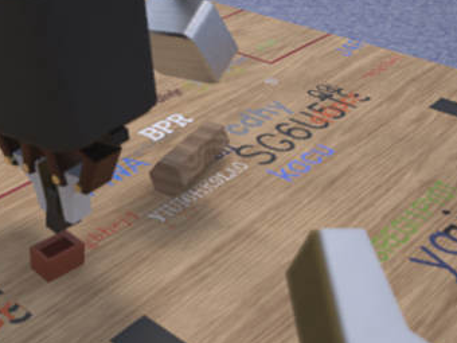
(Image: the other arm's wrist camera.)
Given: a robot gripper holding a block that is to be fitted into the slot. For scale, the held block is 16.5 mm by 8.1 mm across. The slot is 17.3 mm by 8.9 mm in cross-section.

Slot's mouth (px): (57, 244)
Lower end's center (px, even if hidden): (63, 225)
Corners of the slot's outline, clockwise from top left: (38, 247), (64, 234), (75, 242), (49, 256)
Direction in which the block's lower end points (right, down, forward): [-0.02, 0.80, 0.60]
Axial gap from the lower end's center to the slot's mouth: 9.8 mm
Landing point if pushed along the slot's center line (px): (64, 240)
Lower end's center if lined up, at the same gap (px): (56, 229)
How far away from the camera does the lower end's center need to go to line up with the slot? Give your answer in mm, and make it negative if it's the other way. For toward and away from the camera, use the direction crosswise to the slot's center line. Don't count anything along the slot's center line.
-3.3
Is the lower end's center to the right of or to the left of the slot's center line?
Right
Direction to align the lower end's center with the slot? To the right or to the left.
Left
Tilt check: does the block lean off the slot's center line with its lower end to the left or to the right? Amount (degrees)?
Left, 2°
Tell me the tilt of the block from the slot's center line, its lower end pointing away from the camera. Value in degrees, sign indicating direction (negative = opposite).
1
